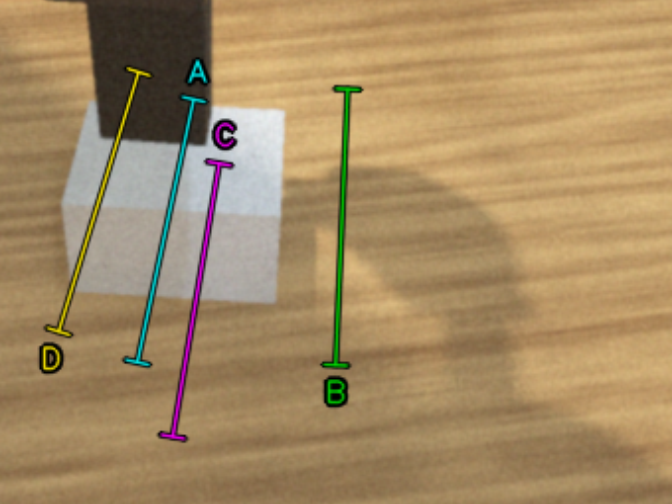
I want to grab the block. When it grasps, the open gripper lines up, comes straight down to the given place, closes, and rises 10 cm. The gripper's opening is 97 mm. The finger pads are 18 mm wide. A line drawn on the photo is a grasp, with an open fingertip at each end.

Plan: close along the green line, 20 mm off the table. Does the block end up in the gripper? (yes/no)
no
